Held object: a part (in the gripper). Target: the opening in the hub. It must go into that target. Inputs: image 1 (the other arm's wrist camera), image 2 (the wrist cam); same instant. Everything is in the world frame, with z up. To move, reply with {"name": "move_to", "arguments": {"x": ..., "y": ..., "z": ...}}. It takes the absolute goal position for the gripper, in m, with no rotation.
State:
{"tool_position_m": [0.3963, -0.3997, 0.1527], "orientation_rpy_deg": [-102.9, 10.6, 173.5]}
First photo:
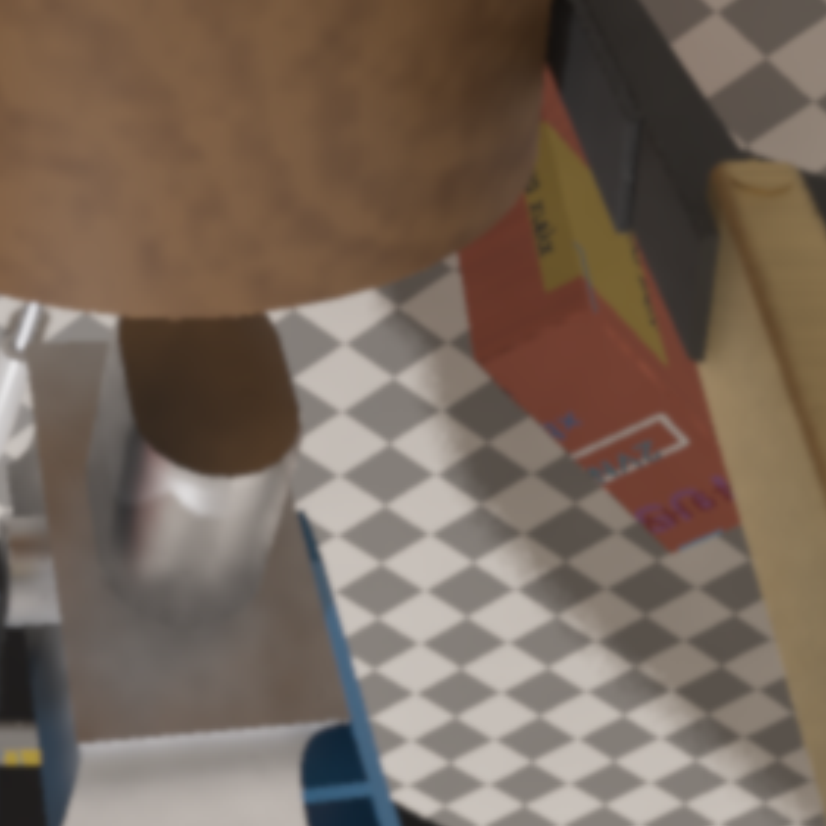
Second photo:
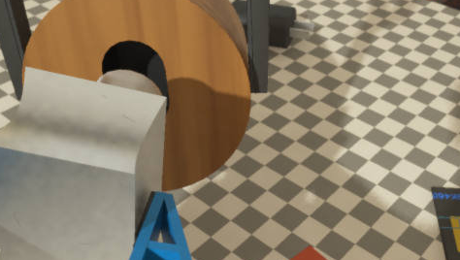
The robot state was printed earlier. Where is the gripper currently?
[0.3963, -0.3997, 0.1527]
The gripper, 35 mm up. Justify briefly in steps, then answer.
Now at [0.3963, -0.3997, 0.1527]
Move by [0.0000, 0.0000, 0.0350]
x: 0.3963 + 0.0000 = 0.3963
y: -0.3997 + 0.0000 = -0.3997
z: 0.1527 + 0.0350 = 0.1877
=> {"name": "move_to", "arguments": {"x": 0.3963, "y": -0.3997, "z": 0.1877}}
